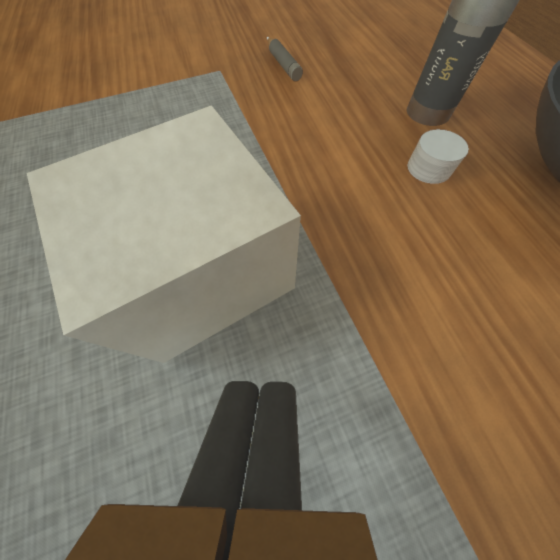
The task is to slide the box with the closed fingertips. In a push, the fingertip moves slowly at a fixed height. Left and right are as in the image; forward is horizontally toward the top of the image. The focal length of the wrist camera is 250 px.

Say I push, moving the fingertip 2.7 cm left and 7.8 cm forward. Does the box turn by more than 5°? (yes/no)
yes
